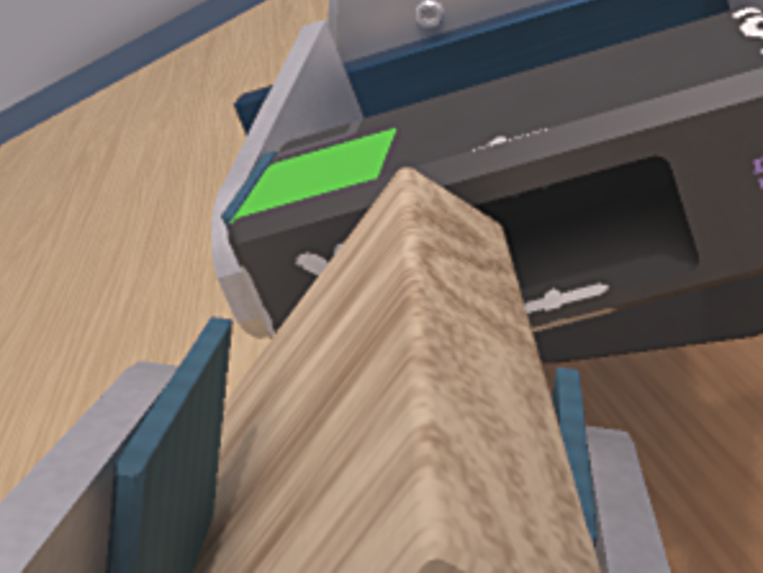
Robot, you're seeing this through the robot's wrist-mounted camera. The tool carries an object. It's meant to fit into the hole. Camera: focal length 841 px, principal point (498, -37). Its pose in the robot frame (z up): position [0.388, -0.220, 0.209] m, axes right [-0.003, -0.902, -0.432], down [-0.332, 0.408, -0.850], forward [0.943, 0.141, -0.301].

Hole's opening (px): (527, 254)
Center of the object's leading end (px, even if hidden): (359, 322)
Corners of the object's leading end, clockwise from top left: (405, 167), (500, 228), (316, 468), (217, 416)
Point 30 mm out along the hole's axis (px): (520, 501)
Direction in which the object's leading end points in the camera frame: [-0.14, -0.18, 0.97]
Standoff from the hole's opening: 5.1 mm
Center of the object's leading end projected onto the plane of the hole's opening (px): (369, 291)
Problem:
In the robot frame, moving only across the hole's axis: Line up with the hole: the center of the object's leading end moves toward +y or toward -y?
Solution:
-y
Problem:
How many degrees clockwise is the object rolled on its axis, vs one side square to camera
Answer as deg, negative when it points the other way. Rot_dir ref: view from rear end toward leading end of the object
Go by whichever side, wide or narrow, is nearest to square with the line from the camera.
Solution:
+33
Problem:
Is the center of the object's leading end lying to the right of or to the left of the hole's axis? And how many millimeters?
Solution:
15.5 mm left
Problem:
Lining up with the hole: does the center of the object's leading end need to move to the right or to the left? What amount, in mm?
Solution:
15.5 mm right
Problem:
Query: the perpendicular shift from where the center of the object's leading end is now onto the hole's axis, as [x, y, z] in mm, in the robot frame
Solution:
[-0.3, -17.1, -2.7]
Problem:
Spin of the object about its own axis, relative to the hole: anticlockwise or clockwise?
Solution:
Anticlockwise
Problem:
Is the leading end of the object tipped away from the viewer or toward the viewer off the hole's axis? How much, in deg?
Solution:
4° away
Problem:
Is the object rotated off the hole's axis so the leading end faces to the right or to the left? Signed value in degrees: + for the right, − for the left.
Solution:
-10
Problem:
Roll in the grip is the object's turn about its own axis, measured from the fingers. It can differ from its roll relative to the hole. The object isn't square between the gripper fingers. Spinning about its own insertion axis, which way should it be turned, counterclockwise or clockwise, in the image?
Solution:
counterclockwise
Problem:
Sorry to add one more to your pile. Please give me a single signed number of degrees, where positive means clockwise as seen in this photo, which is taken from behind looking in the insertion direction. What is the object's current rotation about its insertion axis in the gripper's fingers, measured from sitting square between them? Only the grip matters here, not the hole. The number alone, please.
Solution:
29
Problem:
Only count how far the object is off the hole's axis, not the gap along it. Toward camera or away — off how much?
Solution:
7.7 mm away from the camera.
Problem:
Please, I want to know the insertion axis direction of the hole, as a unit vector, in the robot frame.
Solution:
[0.99, 0.00, -0.12]
